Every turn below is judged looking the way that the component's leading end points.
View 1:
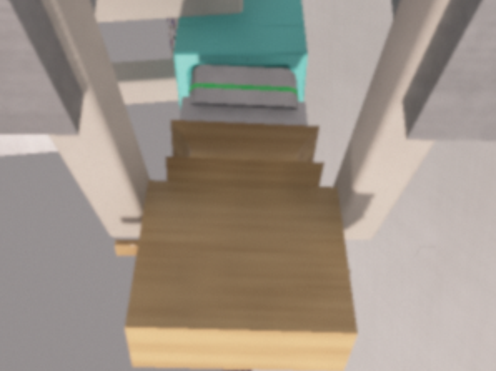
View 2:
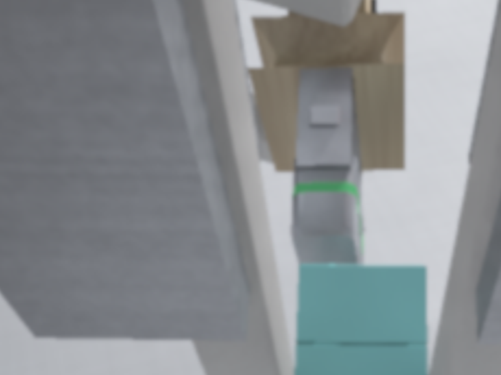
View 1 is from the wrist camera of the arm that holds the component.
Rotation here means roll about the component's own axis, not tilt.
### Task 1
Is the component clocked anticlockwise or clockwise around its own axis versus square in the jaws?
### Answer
Clockwise
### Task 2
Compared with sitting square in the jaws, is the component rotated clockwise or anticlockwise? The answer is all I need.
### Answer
Clockwise
